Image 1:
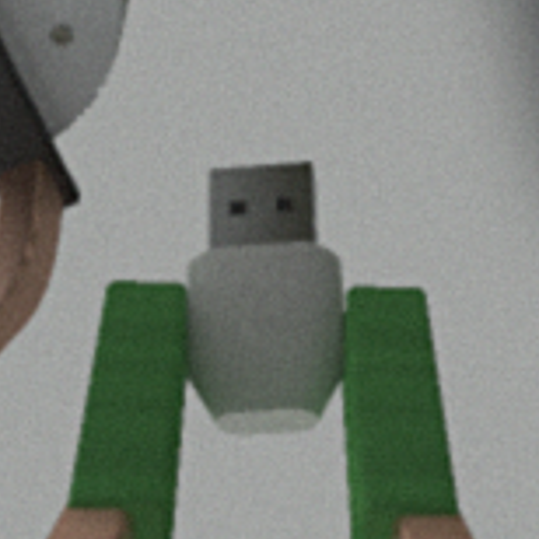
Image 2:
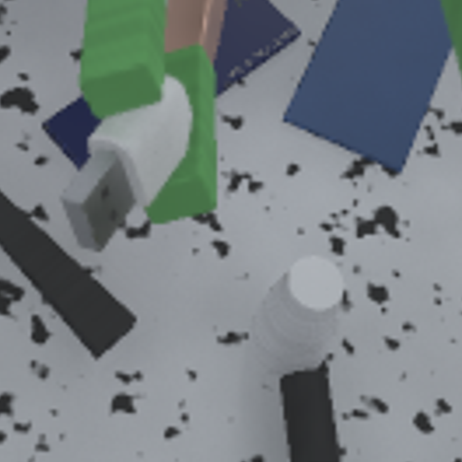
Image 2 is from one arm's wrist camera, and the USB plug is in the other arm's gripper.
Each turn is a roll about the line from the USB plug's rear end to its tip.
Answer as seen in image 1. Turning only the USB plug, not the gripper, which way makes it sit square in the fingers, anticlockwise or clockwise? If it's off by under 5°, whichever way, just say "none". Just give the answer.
clockwise
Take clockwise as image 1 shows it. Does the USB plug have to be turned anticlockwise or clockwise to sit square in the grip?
clockwise
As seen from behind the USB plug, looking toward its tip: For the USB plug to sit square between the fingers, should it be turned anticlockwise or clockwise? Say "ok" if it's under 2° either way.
clockwise
